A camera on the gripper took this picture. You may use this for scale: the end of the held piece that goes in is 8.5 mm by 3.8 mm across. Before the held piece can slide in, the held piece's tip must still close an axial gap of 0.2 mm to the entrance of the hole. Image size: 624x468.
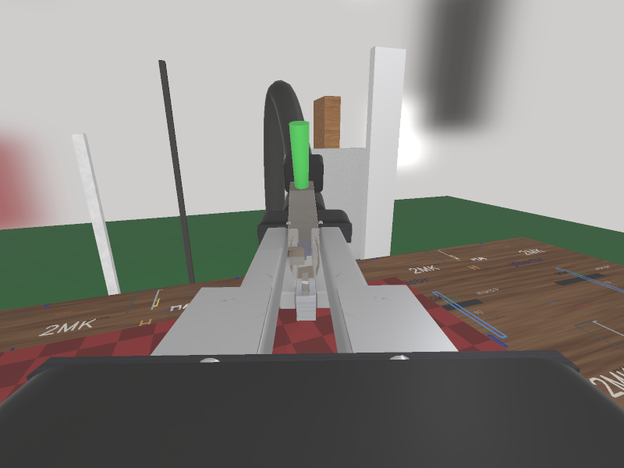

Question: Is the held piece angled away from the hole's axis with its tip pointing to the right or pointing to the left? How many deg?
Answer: 1° right

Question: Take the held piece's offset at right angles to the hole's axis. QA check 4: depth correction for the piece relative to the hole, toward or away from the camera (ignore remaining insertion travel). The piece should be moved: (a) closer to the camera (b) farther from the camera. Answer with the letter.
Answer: b

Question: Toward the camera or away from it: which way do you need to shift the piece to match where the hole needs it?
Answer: Away
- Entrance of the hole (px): [305, 286]
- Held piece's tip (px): [305, 292]
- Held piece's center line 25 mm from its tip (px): [304, 261]
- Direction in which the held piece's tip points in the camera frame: [0.03, 0.86, 0.51]
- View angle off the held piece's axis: 47°
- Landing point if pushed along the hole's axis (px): [305, 292]
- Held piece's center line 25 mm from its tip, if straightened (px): [305, 261]
